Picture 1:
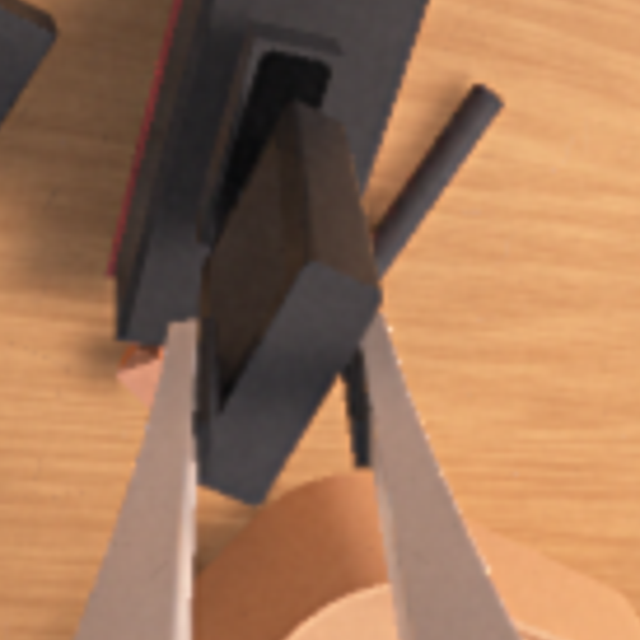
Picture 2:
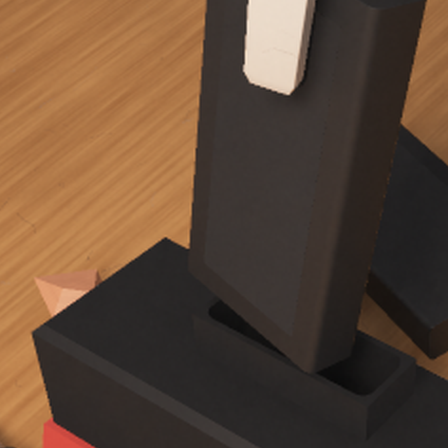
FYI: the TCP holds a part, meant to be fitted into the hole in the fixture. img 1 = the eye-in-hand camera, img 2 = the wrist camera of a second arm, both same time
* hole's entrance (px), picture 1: [269, 153]
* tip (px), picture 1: [272, 200]
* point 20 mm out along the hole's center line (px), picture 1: [282, 205]
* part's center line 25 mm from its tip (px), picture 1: [275, 256]
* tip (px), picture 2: [267, 310]
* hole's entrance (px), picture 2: [303, 336]
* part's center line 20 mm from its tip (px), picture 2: [279, 223]
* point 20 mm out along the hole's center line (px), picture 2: [302, 253]
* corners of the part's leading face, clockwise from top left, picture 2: [183, 267], [230, 250], [355, 354], [309, 376]
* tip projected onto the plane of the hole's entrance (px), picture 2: [268, 327]
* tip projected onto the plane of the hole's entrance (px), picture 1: [269, 189]

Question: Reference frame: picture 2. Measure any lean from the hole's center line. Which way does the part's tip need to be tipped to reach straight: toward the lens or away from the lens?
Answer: Away from the lens, by 3°.

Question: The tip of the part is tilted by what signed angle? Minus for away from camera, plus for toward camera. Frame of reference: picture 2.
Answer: +3°

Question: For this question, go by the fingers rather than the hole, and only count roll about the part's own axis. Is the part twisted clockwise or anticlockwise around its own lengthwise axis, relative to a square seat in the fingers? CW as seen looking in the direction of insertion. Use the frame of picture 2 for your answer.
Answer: clockwise

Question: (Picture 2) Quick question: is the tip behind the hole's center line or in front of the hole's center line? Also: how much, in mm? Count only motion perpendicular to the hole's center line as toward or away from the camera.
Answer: 3 mm behind

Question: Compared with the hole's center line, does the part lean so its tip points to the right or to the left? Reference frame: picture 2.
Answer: left

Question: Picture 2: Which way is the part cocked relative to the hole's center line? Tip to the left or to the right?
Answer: left

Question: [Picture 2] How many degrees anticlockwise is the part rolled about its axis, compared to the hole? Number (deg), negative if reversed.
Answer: -12

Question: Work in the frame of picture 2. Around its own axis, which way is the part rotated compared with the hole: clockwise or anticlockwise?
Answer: clockwise
